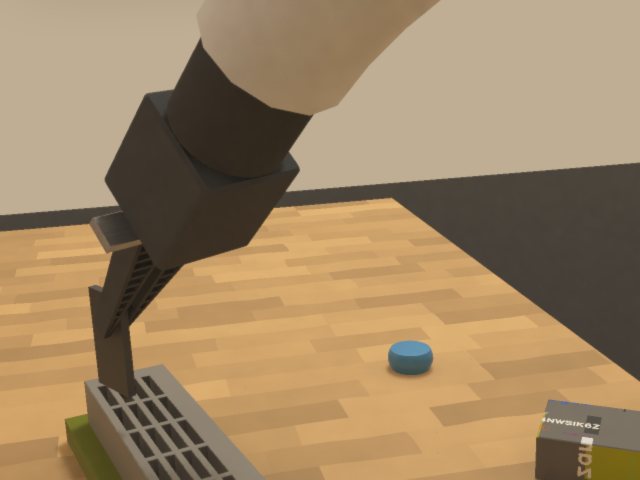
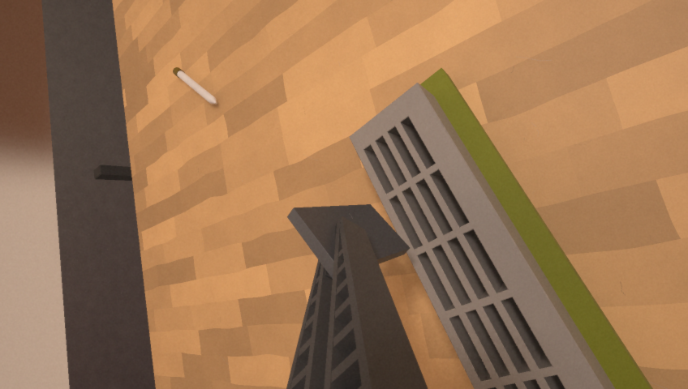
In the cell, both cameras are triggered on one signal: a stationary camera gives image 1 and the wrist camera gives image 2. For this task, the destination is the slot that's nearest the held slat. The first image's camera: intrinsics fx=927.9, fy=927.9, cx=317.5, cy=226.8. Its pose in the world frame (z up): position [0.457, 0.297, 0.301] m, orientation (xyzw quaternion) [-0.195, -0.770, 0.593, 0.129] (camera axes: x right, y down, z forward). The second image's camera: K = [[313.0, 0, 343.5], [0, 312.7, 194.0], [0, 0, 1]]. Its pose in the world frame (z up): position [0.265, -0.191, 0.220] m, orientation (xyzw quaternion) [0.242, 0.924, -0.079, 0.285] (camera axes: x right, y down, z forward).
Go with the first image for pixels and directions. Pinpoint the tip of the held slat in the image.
(117, 388)
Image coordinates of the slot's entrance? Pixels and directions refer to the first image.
(123, 418)
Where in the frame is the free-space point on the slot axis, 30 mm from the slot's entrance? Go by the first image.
(119, 372)
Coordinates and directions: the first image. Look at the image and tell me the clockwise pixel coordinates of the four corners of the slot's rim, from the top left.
(112, 408), (121, 406), (136, 428), (126, 430)
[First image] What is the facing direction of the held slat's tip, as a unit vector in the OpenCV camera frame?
[0.04, 0.96, 0.27]
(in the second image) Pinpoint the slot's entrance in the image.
(405, 221)
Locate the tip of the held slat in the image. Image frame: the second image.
(386, 228)
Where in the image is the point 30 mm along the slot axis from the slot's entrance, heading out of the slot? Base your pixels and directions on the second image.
(381, 225)
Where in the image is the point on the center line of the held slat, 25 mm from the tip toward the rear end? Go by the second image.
(362, 233)
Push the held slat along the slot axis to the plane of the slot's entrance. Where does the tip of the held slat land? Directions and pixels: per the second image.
(402, 225)
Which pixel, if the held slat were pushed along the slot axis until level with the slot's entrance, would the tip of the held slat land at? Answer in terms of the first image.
(120, 420)
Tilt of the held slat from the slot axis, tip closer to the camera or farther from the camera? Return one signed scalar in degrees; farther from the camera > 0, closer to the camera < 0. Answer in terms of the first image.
0
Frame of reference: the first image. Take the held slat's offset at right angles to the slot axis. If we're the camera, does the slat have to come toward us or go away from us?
away from us
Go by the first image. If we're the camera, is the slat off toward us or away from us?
toward us
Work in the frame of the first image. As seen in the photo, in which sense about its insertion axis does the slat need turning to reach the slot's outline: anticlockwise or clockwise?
clockwise
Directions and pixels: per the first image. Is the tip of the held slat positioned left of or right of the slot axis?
Left
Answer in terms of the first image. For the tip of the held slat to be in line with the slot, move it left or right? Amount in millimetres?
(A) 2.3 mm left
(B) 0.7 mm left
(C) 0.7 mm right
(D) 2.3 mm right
D
